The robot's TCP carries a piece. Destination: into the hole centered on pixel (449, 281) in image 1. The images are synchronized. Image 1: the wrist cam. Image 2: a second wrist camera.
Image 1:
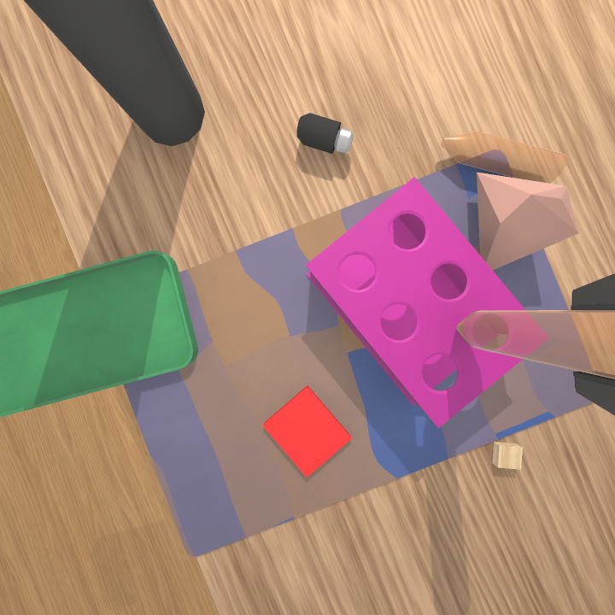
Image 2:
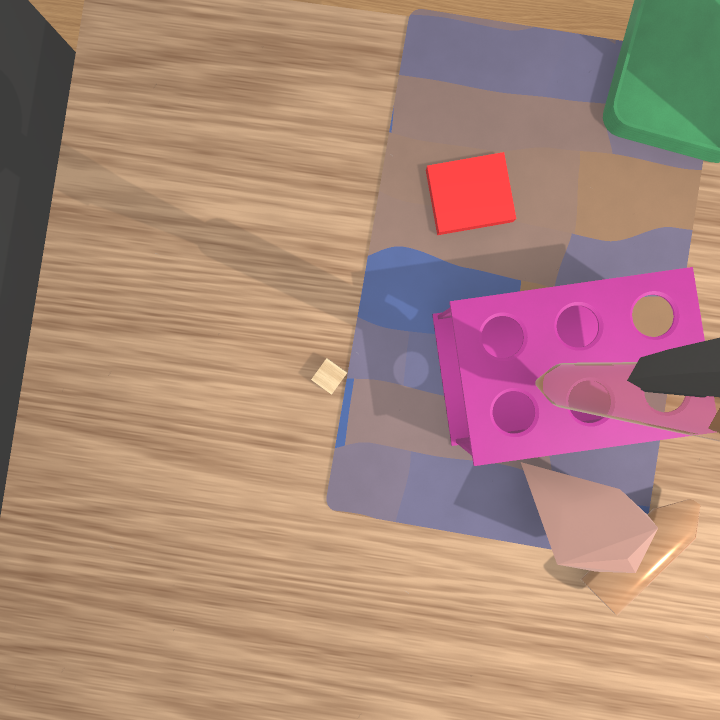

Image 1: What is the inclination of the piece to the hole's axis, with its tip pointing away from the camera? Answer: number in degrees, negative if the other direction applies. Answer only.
0

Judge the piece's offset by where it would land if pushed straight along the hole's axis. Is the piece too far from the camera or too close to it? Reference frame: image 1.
Too far from the camera, by 5 mm.

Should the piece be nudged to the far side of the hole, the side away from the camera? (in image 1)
No

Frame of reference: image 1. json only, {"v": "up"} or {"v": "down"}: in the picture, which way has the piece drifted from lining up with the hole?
{"v": "down"}

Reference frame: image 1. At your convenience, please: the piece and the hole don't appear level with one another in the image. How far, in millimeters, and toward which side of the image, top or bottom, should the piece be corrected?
Toward the top, 34 mm

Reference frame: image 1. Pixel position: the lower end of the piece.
(460, 327)

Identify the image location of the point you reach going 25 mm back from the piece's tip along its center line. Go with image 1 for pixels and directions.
(485, 330)

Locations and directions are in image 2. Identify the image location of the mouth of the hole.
(590, 401)

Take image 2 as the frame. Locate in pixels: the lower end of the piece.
(540, 383)

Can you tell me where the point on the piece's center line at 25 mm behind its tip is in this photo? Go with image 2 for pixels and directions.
(569, 385)

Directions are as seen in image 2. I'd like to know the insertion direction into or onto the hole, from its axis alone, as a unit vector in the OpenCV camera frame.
[0.01, 0.02, 1.00]

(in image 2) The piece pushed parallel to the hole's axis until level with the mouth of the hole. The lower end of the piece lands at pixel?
(538, 382)

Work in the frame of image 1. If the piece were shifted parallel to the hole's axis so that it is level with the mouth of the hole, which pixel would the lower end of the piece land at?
(459, 327)

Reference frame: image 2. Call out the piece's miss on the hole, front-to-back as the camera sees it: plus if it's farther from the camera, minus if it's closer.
-34 mm

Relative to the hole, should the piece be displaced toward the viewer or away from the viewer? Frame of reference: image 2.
Away from the viewer
